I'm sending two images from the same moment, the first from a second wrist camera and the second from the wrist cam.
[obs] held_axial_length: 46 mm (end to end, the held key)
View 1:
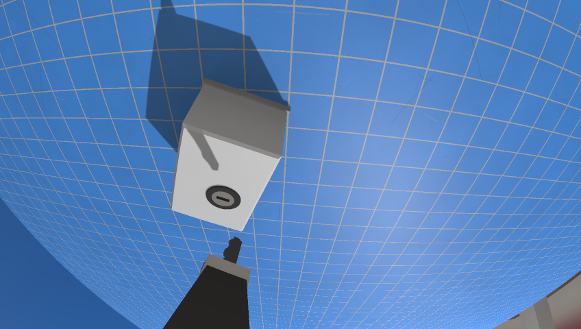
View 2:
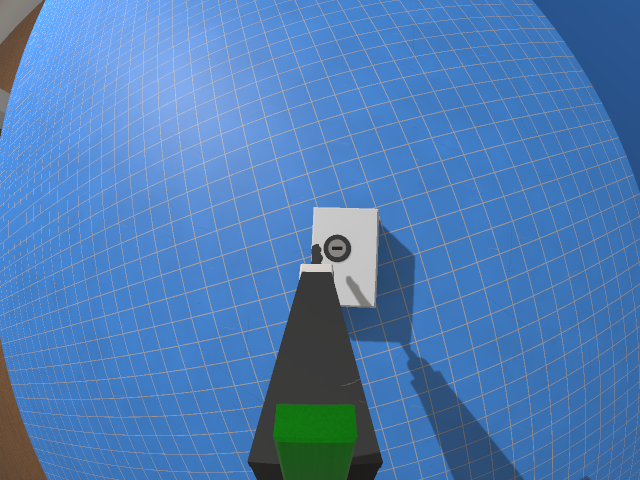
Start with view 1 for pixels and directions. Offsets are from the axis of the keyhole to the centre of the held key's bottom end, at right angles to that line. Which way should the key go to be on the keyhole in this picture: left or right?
left
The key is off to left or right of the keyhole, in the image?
Right
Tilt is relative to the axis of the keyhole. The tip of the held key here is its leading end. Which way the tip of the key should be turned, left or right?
It should be turned to the left.
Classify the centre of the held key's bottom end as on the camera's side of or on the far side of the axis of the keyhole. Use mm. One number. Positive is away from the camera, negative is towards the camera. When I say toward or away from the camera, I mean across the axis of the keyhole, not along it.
0.4
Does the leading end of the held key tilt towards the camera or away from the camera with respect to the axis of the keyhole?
Away
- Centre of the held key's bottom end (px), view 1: (235, 238)
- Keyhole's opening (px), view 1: (222, 199)
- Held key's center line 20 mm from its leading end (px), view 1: (229, 256)
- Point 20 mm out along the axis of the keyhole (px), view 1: (215, 228)
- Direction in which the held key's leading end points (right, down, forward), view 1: [-0.02, -0.19, 0.98]
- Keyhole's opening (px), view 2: (337, 248)
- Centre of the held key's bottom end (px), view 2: (317, 245)
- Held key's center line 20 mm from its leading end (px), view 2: (317, 260)
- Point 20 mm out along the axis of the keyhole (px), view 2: (335, 245)
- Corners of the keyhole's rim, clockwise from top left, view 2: (332, 246), (342, 246), (342, 250), (331, 249)
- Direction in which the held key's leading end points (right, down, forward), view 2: [0.00, -0.44, 0.90]
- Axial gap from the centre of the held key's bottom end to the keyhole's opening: 22.9 mm
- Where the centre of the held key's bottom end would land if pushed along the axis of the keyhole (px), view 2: (321, 248)
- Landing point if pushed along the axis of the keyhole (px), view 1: (242, 204)
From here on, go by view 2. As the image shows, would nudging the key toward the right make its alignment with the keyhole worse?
No
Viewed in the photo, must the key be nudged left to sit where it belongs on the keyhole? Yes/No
No
